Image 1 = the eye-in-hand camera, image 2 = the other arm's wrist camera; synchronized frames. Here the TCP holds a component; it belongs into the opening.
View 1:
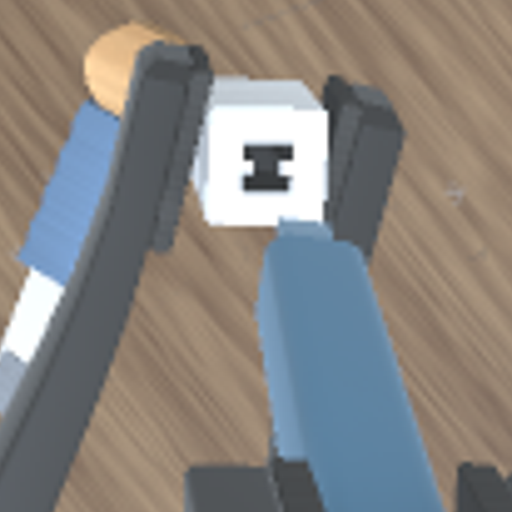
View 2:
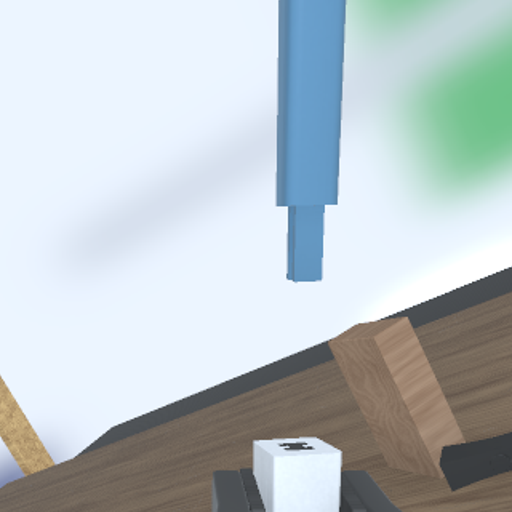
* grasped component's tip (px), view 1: [299, 243]
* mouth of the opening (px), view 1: [267, 167]
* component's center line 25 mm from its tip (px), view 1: [322, 338]
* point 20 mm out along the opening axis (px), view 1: [288, 205]
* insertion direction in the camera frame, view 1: [0.02, -0.24, 0.97]
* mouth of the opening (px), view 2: [296, 446]
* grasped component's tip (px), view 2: [303, 280]
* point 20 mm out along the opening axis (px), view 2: [298, 337]
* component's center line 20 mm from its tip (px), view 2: [307, 154]
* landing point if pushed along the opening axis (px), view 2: [299, 448]
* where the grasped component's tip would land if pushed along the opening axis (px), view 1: [266, 182]
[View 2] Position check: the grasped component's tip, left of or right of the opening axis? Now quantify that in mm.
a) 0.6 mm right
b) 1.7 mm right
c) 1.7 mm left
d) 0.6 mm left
a
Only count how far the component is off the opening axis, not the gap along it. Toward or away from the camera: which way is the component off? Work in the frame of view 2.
Toward the camera
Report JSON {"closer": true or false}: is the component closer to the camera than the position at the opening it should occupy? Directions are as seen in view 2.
{"closer": true}
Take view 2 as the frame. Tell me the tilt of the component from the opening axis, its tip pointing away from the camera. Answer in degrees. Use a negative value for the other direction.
6
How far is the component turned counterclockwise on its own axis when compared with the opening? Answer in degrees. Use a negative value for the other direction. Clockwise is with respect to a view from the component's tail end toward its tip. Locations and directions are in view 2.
-5
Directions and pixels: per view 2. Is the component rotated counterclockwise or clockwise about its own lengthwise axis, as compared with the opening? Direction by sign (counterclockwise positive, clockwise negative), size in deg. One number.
-5
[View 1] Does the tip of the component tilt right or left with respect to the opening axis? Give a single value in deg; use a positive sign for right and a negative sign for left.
2
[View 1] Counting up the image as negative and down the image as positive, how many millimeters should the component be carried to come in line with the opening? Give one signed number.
-1.7 mm
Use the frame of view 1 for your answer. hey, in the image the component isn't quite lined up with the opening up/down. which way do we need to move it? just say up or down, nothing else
up
